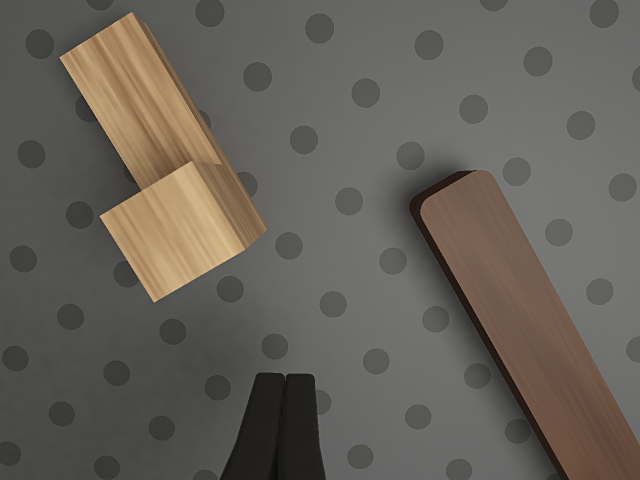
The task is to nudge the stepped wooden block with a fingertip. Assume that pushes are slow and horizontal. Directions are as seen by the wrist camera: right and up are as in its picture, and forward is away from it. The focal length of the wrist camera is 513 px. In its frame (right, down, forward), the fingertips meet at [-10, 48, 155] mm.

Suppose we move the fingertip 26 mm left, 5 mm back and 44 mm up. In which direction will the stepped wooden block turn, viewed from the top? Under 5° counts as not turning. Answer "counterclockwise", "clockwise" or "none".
none

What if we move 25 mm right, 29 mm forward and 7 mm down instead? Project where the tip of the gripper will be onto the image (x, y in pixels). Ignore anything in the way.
[361, 392]
